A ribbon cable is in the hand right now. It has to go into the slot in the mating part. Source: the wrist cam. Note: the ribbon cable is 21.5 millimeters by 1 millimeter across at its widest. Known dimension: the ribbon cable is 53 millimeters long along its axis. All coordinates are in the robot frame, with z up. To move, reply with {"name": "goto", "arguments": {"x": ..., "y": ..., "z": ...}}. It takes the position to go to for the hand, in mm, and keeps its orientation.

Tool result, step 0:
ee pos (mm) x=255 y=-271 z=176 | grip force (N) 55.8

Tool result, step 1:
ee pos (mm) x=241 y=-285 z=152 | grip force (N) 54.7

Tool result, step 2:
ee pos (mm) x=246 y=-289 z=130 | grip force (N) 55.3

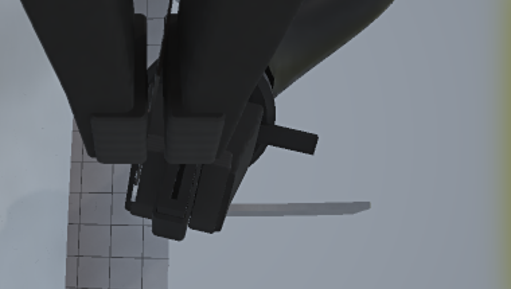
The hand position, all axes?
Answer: x=246 y=-289 z=130
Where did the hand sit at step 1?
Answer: x=241 y=-285 z=152
